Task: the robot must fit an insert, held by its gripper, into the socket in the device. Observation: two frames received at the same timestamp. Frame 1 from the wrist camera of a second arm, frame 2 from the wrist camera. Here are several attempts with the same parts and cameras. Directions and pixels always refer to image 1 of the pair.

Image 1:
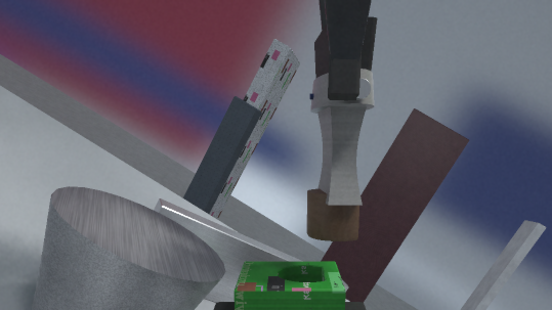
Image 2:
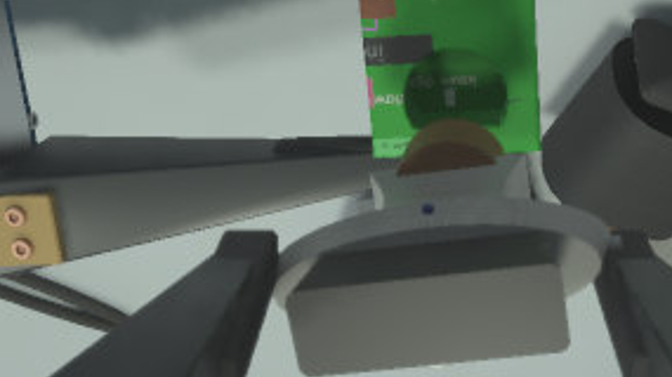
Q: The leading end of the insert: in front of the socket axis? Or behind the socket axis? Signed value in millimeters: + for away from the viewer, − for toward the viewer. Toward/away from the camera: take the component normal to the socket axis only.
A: 1.1

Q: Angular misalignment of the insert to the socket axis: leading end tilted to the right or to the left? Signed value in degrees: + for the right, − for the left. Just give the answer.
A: 0.0

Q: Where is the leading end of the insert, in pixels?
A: (336, 235)

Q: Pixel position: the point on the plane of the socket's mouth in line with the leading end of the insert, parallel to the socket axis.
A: (335, 272)

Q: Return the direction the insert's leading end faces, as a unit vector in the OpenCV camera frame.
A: [0.00, 0.96, 0.28]

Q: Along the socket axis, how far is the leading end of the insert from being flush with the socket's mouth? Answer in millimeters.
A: 14.4 mm

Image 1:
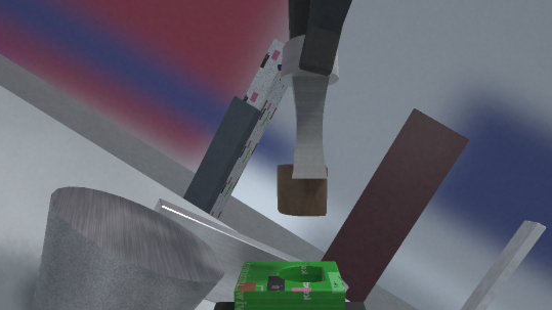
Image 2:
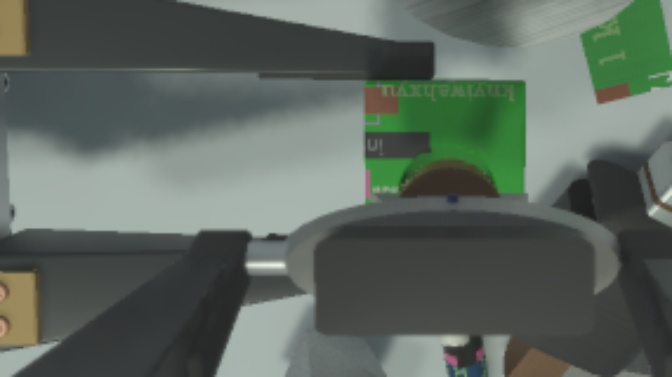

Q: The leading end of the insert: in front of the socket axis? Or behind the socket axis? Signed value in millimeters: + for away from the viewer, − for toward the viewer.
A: 0.0

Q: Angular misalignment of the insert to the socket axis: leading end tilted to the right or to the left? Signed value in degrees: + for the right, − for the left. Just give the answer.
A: 0.0

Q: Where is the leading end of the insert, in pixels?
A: (307, 211)

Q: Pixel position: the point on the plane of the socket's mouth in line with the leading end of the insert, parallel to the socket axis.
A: (306, 273)

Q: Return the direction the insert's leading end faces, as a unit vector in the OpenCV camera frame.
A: [0.00, 0.96, 0.30]

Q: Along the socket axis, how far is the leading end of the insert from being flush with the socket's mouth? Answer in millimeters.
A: 23.4 mm

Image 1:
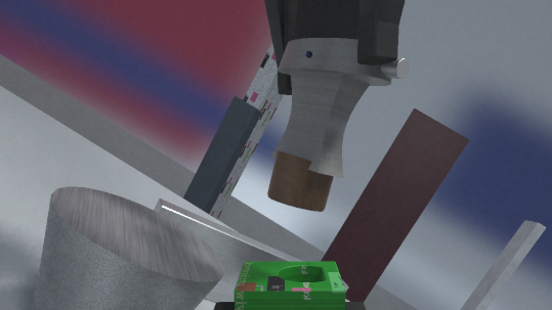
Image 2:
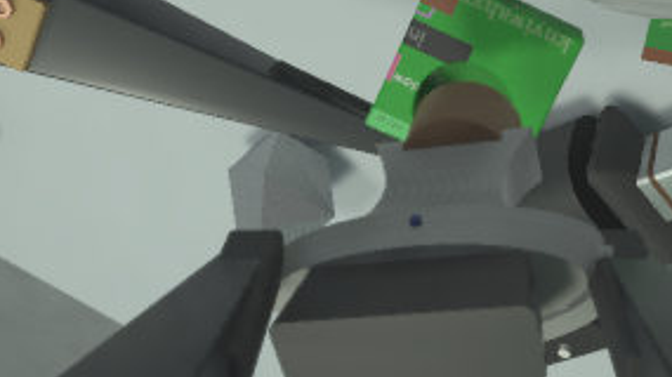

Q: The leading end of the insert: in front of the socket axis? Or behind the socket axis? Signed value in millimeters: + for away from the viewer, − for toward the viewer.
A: 0.7

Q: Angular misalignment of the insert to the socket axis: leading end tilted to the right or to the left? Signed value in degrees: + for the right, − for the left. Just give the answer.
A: -14.0

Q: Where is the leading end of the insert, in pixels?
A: (296, 203)

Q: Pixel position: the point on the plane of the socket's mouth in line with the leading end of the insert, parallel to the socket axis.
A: (295, 272)

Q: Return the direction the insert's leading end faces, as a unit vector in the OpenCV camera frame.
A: [-0.24, 0.93, 0.27]

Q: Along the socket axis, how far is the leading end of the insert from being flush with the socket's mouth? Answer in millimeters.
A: 26.2 mm

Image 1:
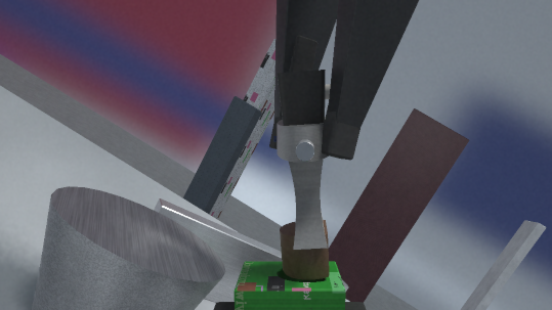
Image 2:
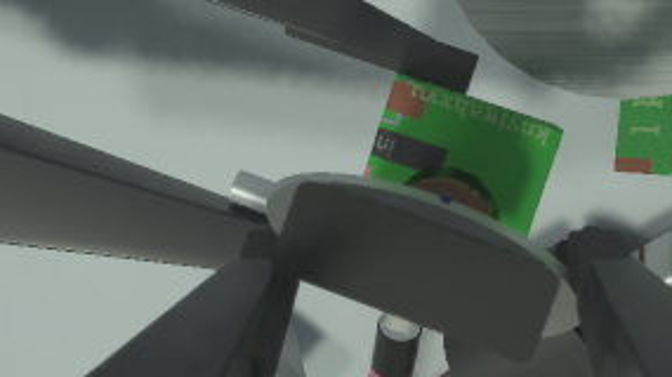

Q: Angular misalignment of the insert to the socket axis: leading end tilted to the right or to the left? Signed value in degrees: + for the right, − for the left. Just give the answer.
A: 3.6

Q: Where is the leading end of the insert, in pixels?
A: (311, 269)

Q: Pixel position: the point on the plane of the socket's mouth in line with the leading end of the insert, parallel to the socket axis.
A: (311, 273)

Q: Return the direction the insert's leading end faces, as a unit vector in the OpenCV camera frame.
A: [0.07, 0.92, 0.38]

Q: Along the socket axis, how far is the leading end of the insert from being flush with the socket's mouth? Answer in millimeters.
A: 1.6 mm

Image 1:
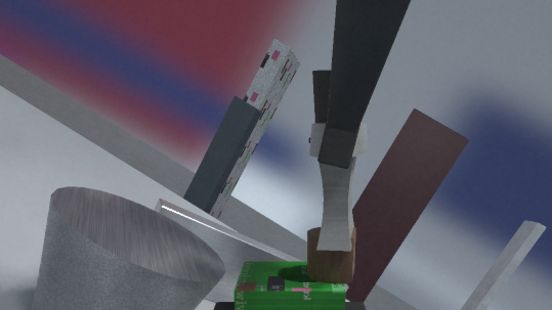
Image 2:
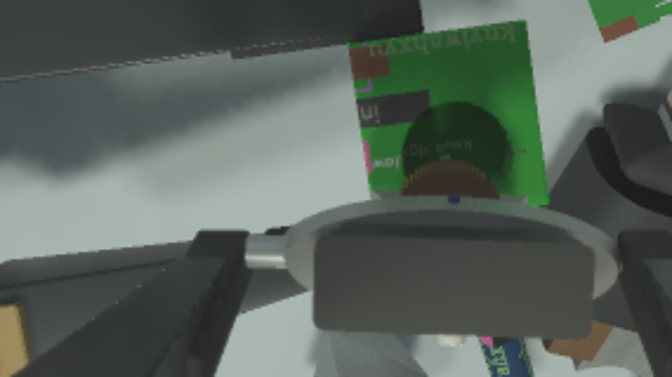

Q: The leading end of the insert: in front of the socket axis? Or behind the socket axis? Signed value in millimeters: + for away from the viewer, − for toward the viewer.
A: -2.5

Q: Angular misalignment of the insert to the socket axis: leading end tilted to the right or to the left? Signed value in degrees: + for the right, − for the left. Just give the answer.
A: 0.6

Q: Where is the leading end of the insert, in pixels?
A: (336, 274)

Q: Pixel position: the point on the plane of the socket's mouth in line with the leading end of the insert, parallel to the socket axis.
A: (336, 275)

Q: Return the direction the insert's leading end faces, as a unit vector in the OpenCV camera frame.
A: [0.01, 0.95, 0.31]

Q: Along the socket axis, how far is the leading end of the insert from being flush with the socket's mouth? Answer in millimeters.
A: 0.3 mm
